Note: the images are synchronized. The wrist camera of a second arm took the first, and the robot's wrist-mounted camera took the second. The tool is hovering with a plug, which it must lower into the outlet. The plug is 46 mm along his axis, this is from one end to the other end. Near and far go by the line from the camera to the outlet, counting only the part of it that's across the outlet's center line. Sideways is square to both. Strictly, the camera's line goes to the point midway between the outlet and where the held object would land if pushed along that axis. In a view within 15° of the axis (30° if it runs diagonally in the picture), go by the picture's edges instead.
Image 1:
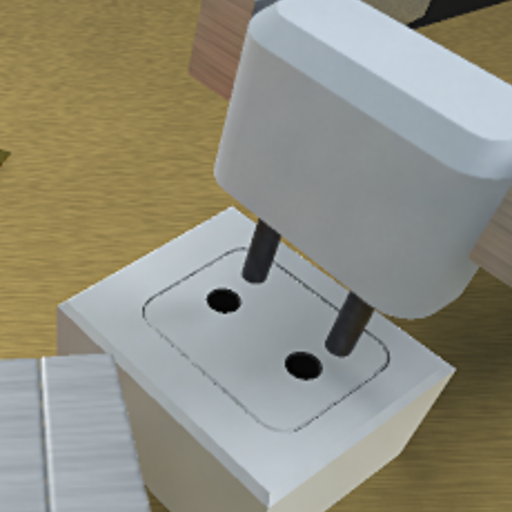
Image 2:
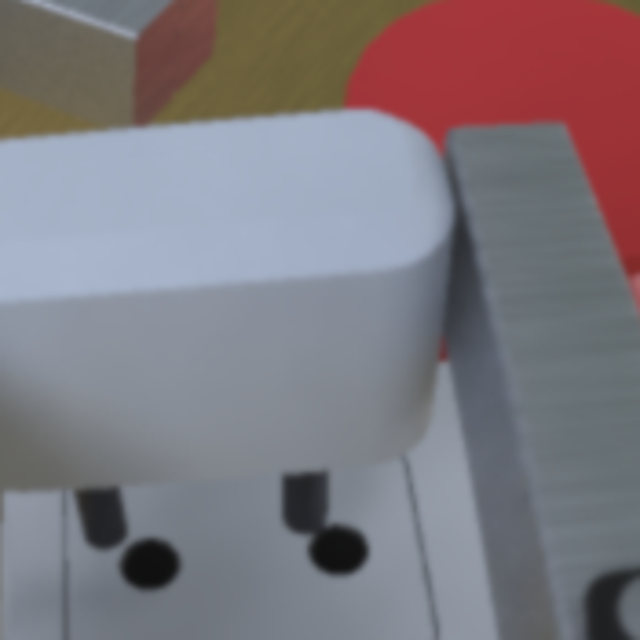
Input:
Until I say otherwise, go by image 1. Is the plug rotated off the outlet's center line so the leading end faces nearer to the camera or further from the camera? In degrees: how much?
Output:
1 deg further
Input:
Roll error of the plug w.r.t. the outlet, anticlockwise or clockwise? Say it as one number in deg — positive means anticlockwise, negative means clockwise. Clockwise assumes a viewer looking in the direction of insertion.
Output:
-1
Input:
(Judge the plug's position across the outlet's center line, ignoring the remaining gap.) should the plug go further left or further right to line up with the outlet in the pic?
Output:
further left
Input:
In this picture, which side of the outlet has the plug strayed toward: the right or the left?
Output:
It has strayed toward the right.
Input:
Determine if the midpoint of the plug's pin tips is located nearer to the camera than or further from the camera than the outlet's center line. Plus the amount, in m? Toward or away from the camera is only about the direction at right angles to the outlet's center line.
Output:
0.0010 m nearer
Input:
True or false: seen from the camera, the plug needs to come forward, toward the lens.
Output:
False
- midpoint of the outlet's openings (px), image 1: (262, 332)
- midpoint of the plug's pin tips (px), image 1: (294, 311)
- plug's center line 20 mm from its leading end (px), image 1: (332, 221)
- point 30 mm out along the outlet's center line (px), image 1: (306, 197)
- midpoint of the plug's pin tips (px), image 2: (205, 526)
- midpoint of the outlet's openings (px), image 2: (244, 557)
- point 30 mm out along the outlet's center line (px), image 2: (245, 374)
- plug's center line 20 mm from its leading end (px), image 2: (192, 401)
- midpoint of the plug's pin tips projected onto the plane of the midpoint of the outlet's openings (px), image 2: (207, 568)
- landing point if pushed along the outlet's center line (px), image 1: (282, 342)
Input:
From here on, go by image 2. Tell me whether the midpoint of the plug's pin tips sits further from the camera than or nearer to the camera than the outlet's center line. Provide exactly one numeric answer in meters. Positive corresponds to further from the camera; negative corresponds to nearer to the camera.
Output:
-0.0012
